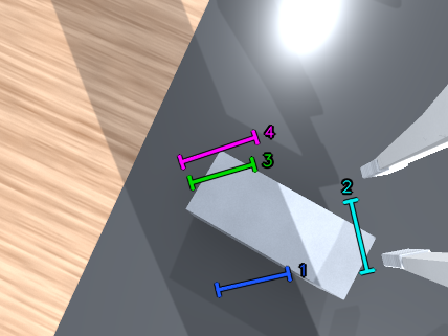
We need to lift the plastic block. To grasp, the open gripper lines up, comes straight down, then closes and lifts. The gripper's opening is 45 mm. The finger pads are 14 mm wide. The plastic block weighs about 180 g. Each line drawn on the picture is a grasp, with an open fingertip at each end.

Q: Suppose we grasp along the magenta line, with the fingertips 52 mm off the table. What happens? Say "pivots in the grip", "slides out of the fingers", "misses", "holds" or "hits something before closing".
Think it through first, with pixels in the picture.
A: Open fingertips: (181, 162) and (255, 137)
Way in: clear.
Between the pads: nothing. They close 3 mm short of it.
Answer: misses
